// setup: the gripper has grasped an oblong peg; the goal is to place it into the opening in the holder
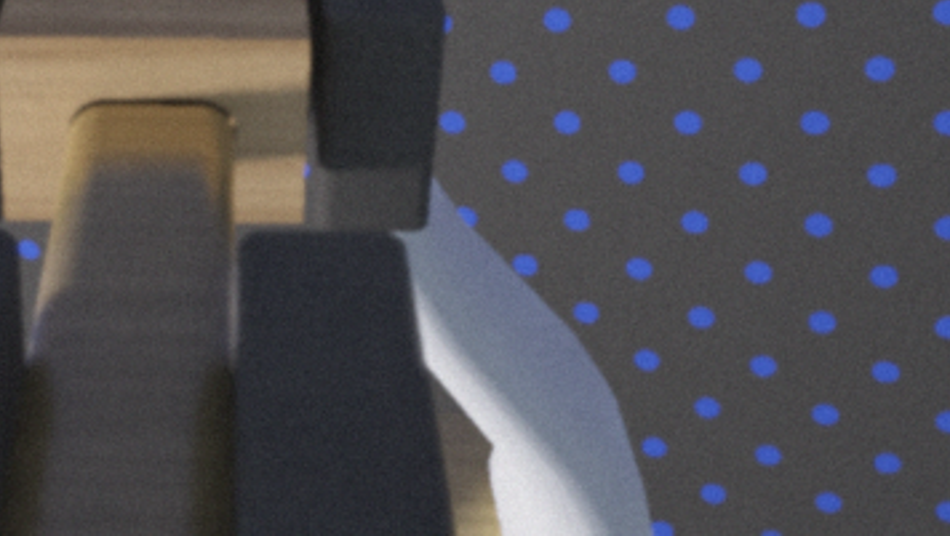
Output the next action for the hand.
It's lined up and straight, so slide it straight in.
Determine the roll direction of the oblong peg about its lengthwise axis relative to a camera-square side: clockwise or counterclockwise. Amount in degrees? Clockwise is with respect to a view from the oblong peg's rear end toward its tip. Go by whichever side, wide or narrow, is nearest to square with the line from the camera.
4.8° counterclockwise
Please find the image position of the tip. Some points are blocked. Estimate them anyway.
(152, 133)
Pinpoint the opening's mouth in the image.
(153, 132)
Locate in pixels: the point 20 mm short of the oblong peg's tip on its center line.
(133, 337)
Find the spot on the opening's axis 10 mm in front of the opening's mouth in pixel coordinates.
(144, 224)
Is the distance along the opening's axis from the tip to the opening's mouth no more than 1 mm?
Yes
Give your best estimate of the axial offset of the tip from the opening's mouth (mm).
0.2
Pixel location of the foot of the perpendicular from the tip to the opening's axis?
(152, 134)
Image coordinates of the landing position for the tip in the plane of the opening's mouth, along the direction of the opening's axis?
(152, 132)
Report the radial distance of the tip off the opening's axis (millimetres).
0.1
